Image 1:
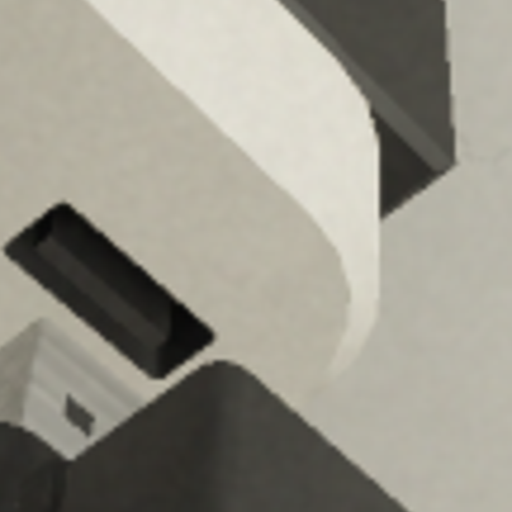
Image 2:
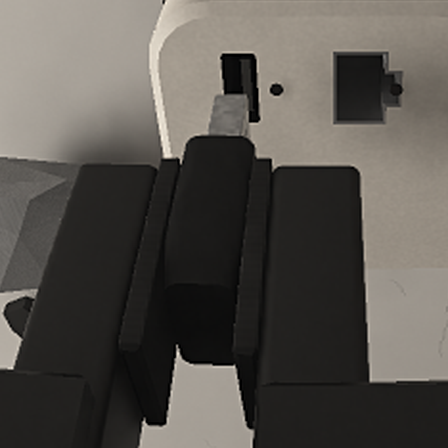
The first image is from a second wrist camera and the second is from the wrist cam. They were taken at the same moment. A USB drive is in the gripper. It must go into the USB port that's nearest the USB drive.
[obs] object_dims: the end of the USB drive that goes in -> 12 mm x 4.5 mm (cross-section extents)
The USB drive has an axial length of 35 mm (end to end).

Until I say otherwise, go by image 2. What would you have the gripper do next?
It's lined up and straight, so slide it straight in.
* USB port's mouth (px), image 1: (111, 294)
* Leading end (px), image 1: (96, 402)
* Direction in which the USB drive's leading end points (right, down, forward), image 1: [-0.05, -0.58, 0.81]
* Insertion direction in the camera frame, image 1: [-0.05, -0.58, 0.81]
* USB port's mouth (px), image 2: (240, 89)
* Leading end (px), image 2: (234, 128)
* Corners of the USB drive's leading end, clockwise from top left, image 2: (214, 93), (247, 93), (252, 161), (222, 160)
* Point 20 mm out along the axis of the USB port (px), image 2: (226, 177)
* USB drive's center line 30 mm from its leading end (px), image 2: (210, 291)
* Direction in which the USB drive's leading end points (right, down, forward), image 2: [-0.05, -0.58, 0.81]
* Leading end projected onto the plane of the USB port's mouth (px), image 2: (240, 87)
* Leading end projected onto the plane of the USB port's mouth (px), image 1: (114, 297)
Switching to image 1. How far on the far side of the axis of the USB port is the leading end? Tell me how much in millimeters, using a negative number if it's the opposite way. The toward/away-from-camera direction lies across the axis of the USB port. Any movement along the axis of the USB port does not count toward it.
0
